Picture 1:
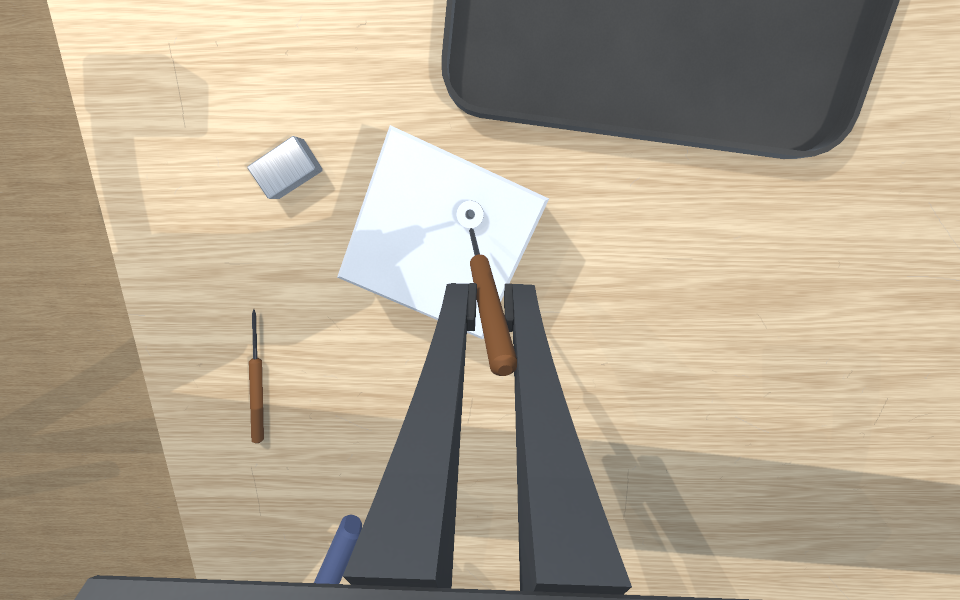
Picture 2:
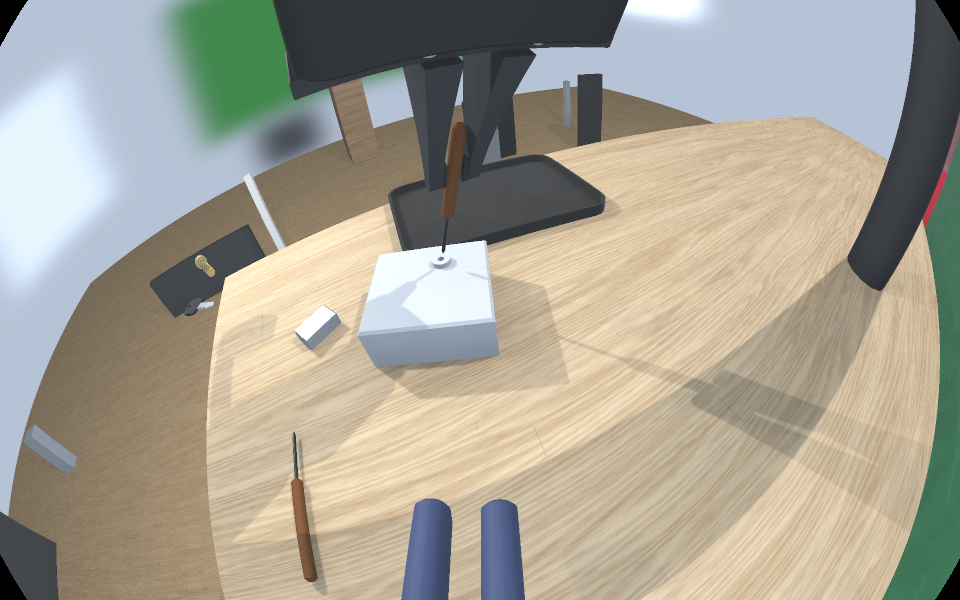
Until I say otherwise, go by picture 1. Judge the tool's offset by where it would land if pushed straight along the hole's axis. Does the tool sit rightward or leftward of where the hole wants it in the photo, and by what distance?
Rightward, 1 mm

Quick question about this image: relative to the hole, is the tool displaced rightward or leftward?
It's displaced rightward.

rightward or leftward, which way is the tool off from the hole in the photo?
rightward

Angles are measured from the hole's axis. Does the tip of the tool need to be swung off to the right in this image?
Yes.

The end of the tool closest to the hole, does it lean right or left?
It leans left.

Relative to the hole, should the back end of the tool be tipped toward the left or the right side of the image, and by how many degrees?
Toward the left side, 8 degrees

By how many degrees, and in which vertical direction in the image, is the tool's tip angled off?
18° up

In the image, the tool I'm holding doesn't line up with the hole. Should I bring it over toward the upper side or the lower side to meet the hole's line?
upper
